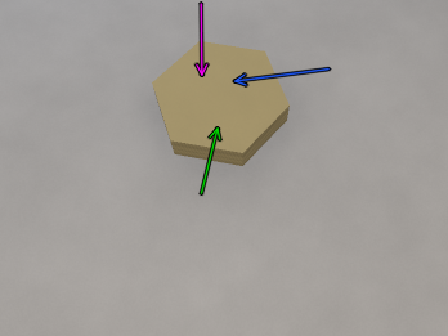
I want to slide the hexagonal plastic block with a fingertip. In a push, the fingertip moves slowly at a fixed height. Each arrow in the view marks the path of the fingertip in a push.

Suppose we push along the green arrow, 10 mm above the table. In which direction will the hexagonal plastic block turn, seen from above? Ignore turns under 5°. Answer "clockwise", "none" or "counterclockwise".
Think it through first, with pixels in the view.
The push goes from (201, 193) to (217, 128).
In the view, it goes mostly up.
The center of mass is at (220, 101).
The push's line passes through the center of mass.
Pushing up, through the center of mass, slides it with almost no turn.
Answer: none
